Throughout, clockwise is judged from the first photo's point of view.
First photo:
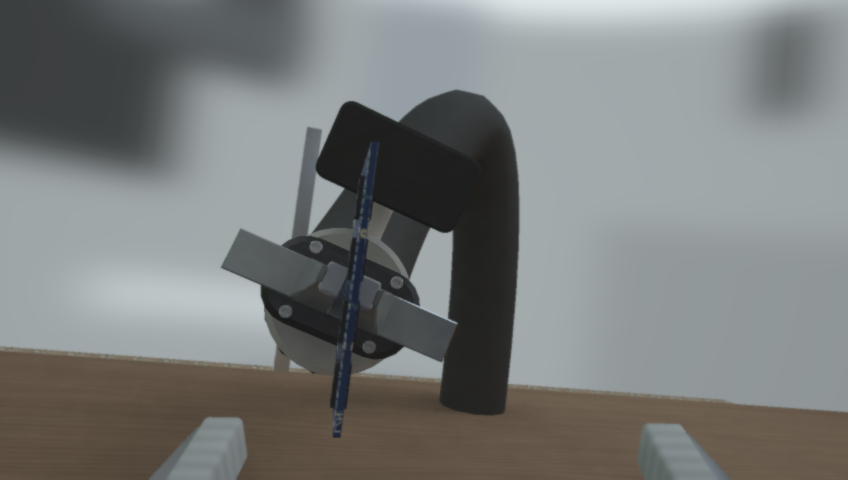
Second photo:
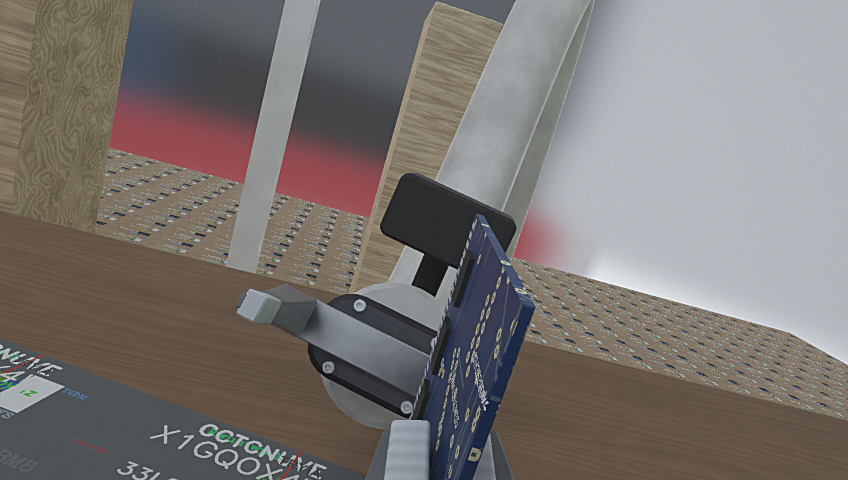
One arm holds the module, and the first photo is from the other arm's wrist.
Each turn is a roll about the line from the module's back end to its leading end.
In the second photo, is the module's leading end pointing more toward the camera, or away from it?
away
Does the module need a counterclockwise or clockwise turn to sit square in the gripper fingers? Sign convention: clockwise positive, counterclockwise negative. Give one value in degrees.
17
